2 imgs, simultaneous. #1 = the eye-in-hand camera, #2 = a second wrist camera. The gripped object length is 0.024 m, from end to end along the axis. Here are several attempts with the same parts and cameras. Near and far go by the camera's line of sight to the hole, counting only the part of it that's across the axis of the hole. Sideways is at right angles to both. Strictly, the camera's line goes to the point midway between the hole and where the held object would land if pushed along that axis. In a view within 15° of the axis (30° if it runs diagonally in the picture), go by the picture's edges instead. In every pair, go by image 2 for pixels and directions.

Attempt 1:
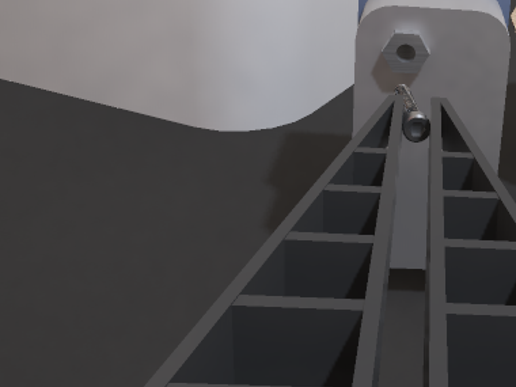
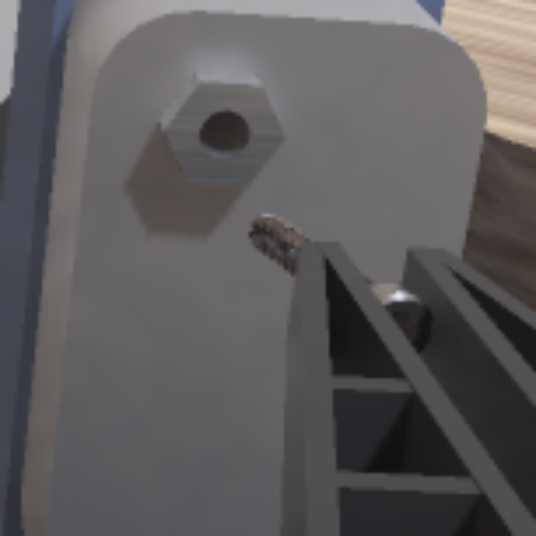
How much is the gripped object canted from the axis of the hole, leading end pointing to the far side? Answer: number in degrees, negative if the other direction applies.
2
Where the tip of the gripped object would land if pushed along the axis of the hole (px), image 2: (223, 147)
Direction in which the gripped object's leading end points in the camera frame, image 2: [-0.19, -0.21, 0.96]

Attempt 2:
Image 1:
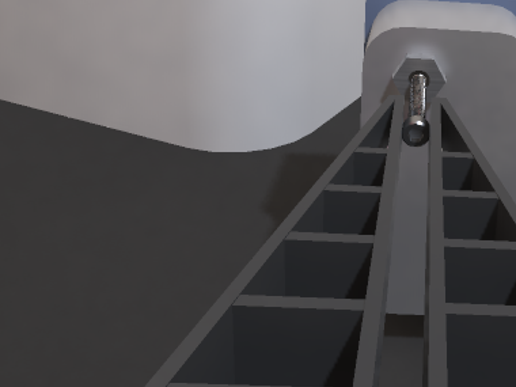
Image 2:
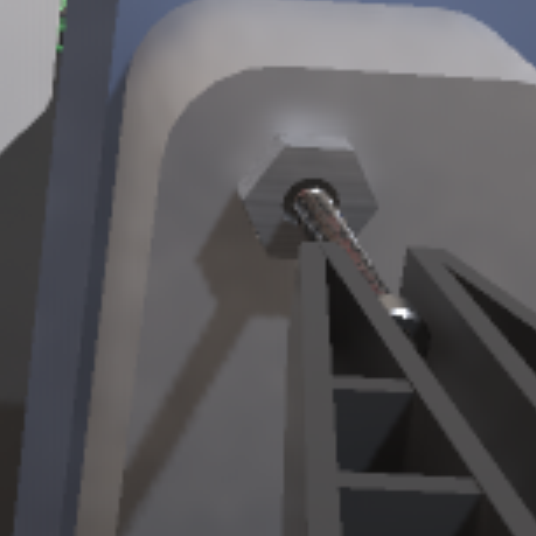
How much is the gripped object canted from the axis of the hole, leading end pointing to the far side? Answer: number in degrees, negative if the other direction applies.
0
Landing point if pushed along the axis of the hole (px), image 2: (310, 204)
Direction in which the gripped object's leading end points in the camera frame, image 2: [-0.04, -0.33, 0.94]

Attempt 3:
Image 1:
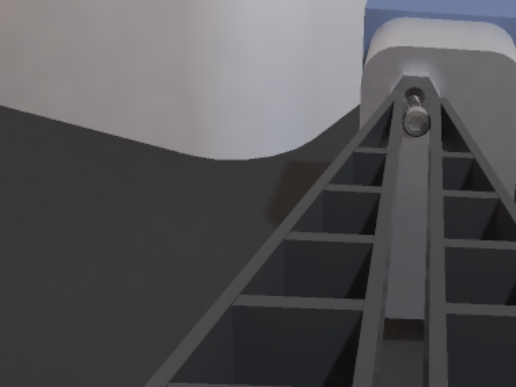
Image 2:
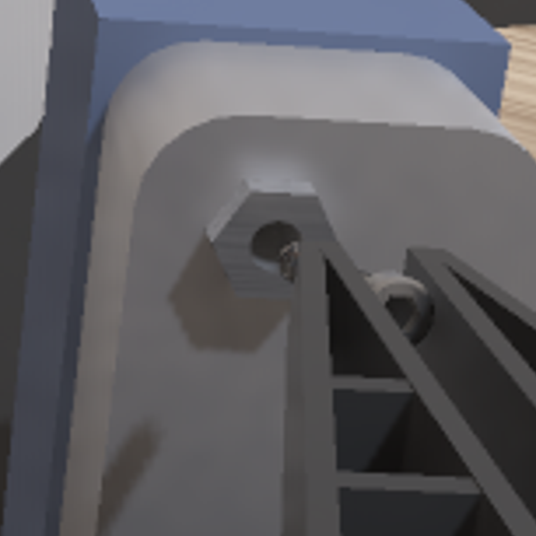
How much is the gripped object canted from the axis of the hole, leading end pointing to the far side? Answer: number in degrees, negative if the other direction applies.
12
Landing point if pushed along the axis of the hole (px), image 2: (278, 229)
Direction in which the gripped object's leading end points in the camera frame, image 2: [-0.09, -0.07, 0.99]

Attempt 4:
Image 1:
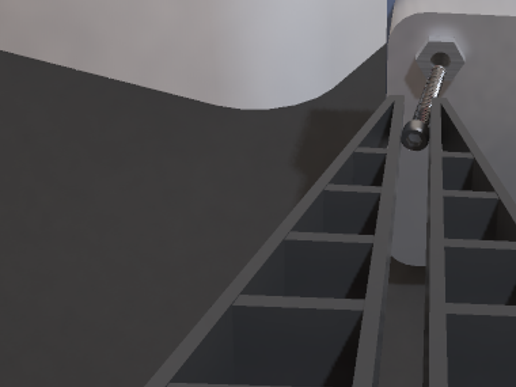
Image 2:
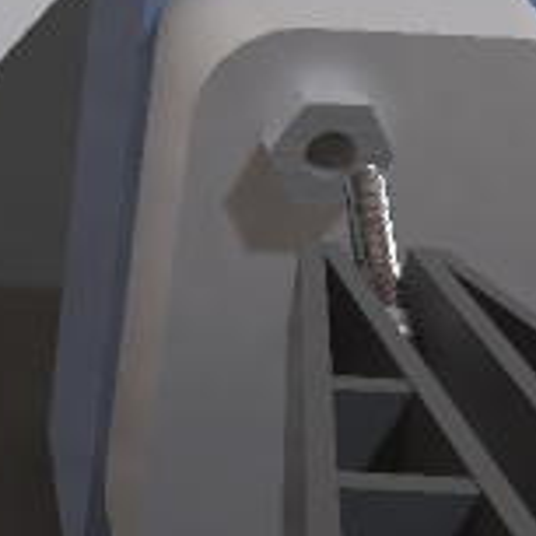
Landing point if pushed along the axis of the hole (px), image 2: (331, 116)
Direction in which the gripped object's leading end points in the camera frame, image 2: [0.14, -0.44, 0.89]
